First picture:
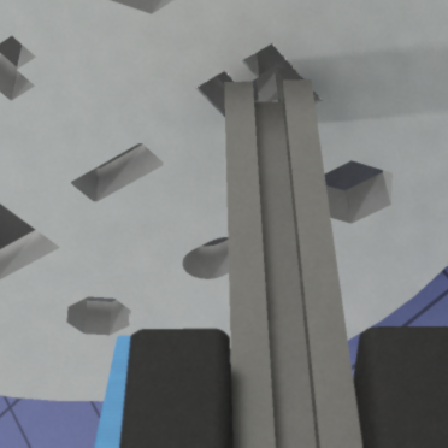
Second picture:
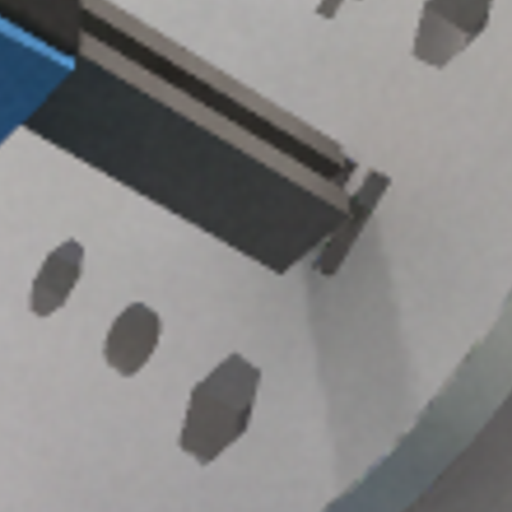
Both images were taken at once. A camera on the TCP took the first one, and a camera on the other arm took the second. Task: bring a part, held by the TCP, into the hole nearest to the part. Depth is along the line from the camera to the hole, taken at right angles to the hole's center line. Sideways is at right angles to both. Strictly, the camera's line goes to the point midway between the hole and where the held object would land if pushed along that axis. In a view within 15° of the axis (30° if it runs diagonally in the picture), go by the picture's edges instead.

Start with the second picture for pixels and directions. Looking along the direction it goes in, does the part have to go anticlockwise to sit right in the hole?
Yes
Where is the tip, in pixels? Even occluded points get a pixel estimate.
[311, 210]
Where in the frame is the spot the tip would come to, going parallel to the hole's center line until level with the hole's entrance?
[332, 222]
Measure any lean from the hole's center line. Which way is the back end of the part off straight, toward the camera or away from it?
Away from the camera, by 2°.
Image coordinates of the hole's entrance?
[335, 213]
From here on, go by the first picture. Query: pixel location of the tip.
[267, 112]
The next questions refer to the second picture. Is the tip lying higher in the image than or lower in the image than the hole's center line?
lower
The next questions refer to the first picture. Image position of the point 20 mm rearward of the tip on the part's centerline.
[276, 231]
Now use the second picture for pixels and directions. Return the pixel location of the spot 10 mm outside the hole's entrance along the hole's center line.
[267, 172]
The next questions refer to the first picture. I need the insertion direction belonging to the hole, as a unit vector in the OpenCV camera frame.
[-0.05, -0.65, 0.76]
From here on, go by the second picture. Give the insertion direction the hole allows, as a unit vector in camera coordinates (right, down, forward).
[0.76, 0.40, 0.51]
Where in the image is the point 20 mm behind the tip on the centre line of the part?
[168, 124]
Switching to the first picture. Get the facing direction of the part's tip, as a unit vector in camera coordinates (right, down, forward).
[-0.02, -0.66, 0.75]
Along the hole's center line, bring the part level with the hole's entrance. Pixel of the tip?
[265, 97]
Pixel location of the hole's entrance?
[259, 94]
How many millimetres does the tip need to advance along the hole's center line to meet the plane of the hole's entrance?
3.1 mm
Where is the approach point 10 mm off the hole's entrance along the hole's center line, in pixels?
[265, 146]
